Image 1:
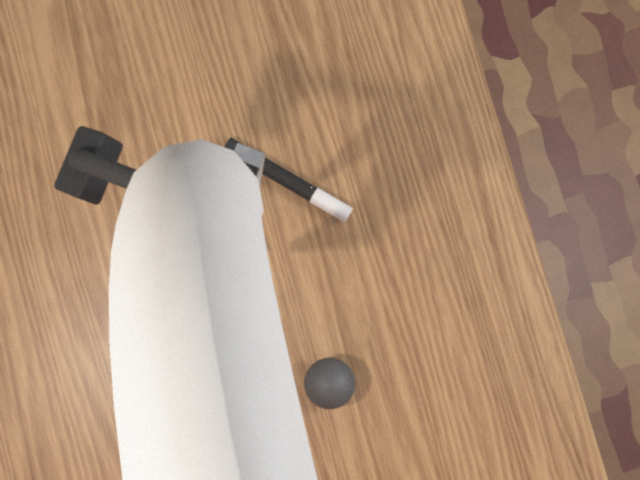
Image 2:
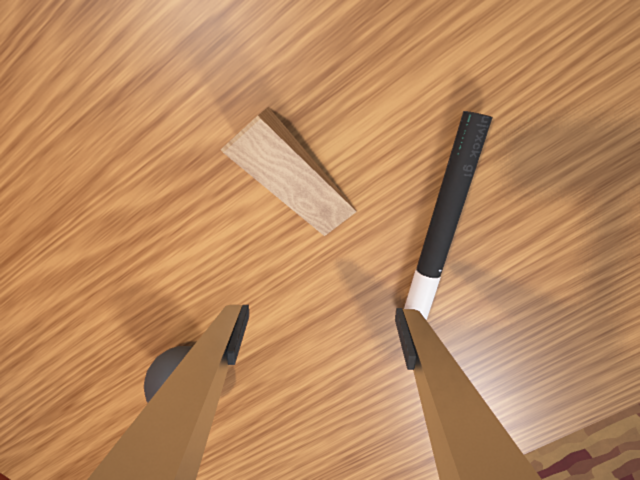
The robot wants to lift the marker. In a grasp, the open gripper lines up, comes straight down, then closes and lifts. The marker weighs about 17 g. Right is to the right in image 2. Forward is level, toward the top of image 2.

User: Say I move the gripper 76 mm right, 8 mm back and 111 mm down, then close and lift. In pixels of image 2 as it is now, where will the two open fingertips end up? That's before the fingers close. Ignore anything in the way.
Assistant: [404, 222] and [492, 224]

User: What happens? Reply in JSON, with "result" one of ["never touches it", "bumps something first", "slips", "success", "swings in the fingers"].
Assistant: {"result": "success"}

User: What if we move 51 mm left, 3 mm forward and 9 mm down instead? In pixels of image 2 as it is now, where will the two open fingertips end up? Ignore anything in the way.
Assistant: [122, 287] and [260, 291]

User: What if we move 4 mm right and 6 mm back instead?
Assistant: [259, 322] and [403, 326]
